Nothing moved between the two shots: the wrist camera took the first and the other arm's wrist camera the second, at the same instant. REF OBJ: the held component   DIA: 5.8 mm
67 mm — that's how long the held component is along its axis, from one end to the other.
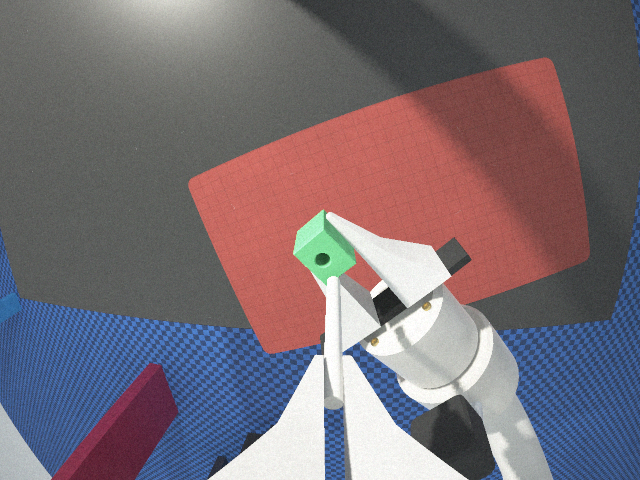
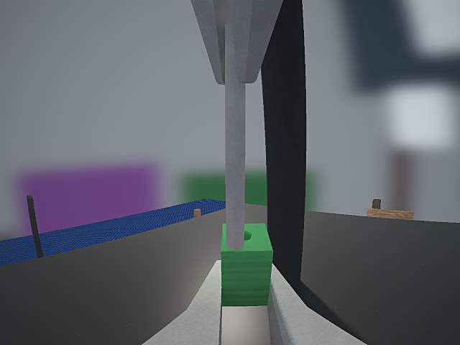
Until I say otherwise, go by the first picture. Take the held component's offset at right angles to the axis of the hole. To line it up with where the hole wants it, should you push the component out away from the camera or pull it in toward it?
Pull in

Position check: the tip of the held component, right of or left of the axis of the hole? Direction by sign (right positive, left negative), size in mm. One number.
4

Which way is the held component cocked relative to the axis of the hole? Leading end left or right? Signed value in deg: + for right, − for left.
1

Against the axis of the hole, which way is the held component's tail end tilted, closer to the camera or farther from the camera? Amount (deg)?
1 deg closer
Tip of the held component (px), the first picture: (333, 282)
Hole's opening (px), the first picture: (322, 260)
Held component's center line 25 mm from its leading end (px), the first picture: (333, 315)
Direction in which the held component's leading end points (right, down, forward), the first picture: [0.03, -0.38, 0.92]
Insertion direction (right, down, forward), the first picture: [0.01, -0.40, 0.92]
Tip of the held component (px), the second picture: (235, 245)
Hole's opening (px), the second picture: (242, 235)
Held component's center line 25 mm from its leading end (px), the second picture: (235, 169)
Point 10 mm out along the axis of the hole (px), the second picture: (242, 210)
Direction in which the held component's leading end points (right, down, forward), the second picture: [0.00, 0.98, 0.22]
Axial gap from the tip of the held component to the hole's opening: 2 mm
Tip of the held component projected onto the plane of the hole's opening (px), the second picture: (235, 250)
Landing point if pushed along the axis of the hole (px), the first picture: (333, 279)
